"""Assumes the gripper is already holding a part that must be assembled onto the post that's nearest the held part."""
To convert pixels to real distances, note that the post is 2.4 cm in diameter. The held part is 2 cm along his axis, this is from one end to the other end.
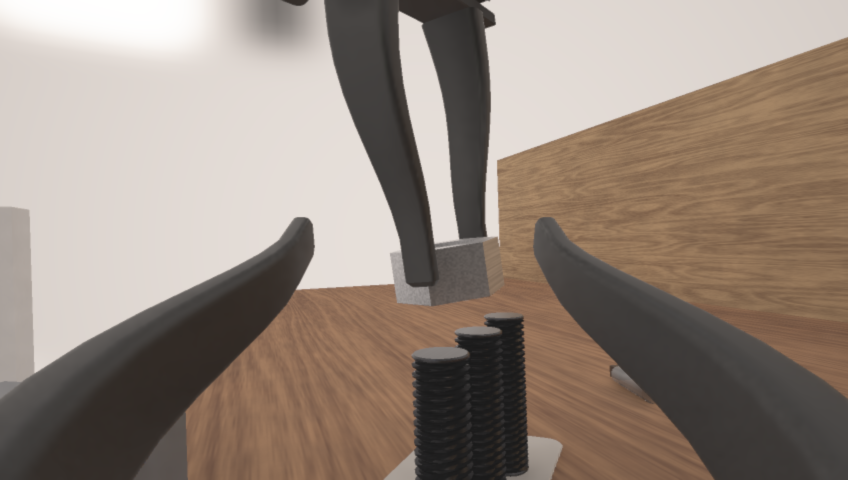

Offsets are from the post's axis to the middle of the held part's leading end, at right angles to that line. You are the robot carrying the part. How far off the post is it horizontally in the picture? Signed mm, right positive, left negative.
+5.2 mm
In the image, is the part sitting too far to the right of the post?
Yes
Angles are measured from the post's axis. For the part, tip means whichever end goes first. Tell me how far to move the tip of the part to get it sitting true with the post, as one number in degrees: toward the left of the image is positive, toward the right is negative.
6°
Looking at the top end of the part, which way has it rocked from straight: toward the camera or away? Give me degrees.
Toward the camera, 3°
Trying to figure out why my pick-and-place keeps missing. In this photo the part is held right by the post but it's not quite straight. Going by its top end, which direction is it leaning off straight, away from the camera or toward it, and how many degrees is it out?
Toward the camera, 3°
